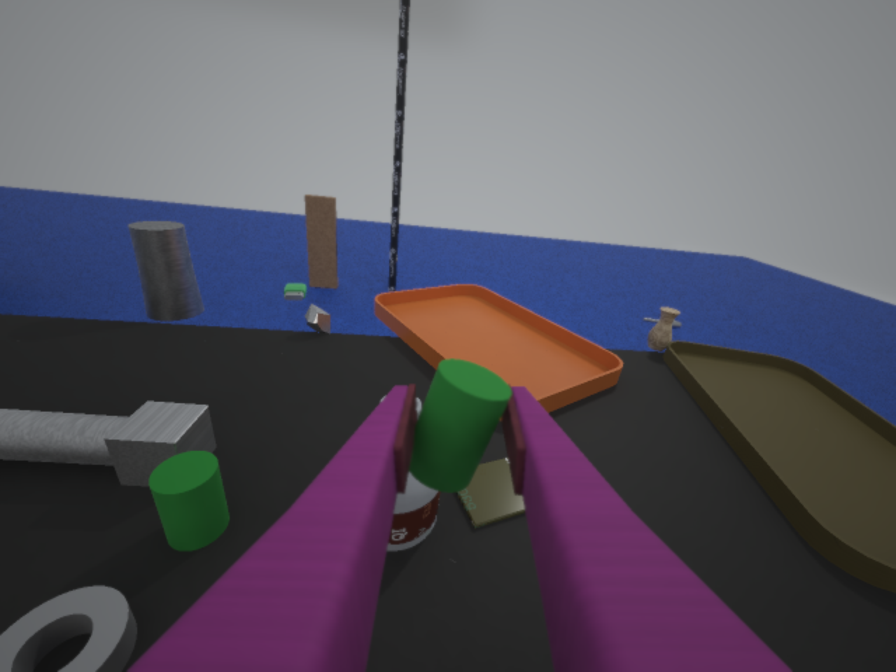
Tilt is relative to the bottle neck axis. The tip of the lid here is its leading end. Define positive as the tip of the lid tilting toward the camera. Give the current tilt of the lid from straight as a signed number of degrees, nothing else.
6
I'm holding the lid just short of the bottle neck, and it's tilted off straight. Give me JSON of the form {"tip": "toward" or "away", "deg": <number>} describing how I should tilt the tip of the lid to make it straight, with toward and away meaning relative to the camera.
{"tip": "away", "deg": 6}
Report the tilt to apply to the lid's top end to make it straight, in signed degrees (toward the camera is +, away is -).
+6°
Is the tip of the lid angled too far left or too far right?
Too far left
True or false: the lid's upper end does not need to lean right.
true
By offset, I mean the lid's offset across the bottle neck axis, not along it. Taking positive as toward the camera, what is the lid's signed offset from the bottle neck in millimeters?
+34.9 mm
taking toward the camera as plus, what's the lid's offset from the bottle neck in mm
+34.9 mm
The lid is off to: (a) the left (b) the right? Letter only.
b
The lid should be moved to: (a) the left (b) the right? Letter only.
a
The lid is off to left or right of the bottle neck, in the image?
Right
